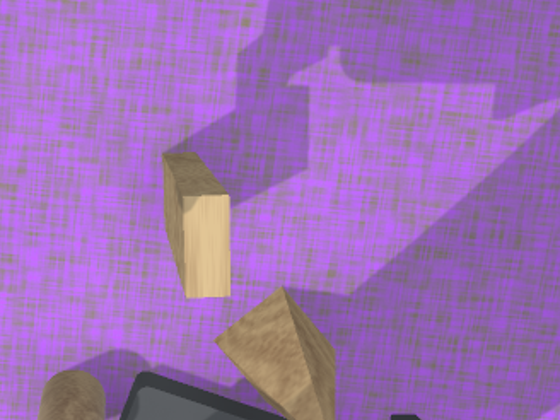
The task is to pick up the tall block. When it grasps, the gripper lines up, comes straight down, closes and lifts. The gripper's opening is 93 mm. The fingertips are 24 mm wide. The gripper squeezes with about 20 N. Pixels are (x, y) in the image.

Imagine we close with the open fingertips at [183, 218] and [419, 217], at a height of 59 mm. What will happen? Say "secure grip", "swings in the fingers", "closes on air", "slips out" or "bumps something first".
bumps something first
